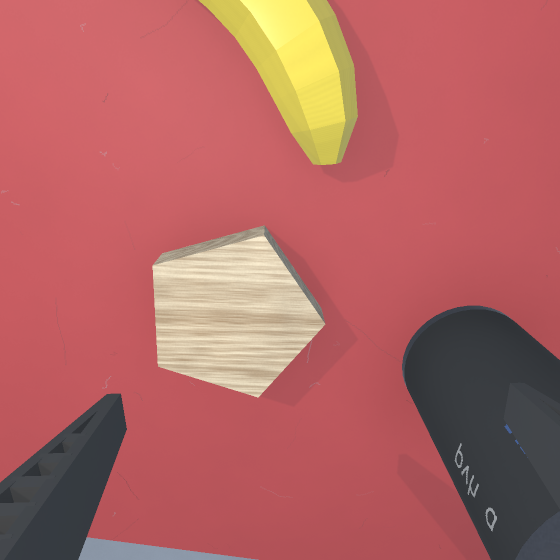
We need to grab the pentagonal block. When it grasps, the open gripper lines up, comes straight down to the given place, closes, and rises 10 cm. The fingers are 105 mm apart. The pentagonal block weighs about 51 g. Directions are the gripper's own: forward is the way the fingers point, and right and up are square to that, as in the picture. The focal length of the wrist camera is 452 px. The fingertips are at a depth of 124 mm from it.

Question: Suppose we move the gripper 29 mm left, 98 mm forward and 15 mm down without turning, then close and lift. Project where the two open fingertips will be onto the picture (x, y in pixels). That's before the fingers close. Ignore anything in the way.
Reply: [129, 314] and [345, 308]

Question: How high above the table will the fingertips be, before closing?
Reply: 8 mm

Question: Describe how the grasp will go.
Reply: It's held firmly, and lifts cleanly.
